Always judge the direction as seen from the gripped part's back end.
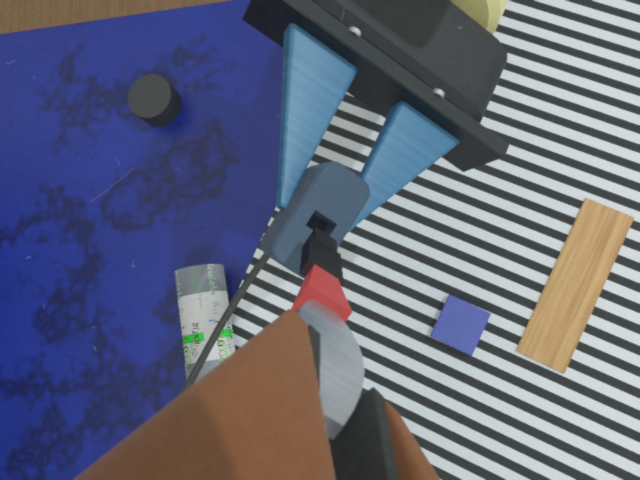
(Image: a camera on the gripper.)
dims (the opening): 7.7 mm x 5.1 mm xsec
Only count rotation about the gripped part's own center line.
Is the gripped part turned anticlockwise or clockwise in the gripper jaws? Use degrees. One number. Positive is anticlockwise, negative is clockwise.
13
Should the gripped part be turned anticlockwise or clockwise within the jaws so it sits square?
clockwise
